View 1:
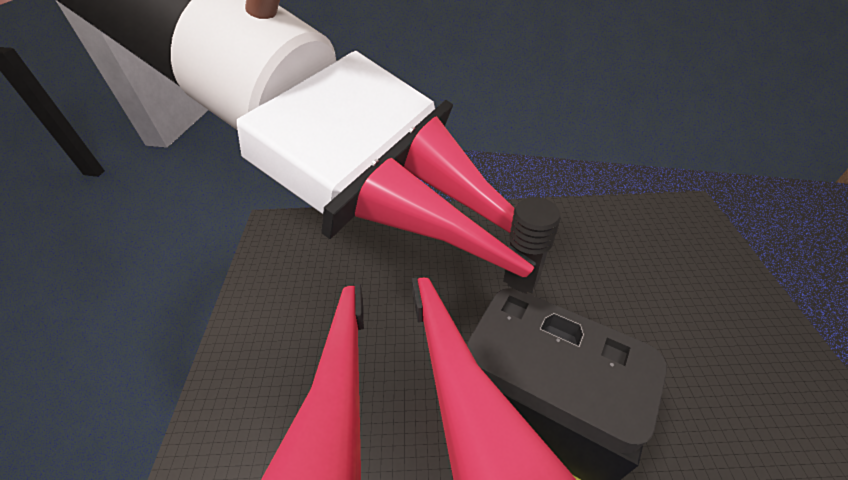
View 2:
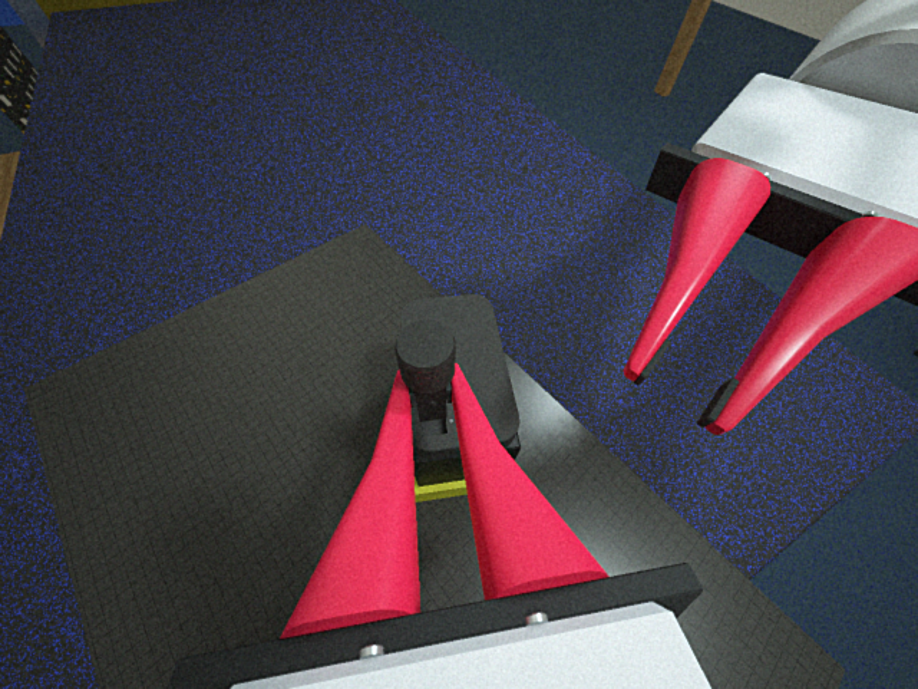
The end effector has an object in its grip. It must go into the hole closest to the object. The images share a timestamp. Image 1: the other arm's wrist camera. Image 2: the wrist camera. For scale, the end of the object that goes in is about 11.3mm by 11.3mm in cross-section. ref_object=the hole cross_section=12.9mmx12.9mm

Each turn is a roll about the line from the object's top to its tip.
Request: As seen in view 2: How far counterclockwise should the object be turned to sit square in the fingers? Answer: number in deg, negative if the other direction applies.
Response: 0

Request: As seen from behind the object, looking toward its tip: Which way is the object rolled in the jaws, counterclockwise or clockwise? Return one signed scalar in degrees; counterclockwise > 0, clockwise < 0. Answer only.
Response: 0

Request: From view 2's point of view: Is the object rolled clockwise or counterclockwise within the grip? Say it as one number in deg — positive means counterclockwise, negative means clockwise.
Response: 0
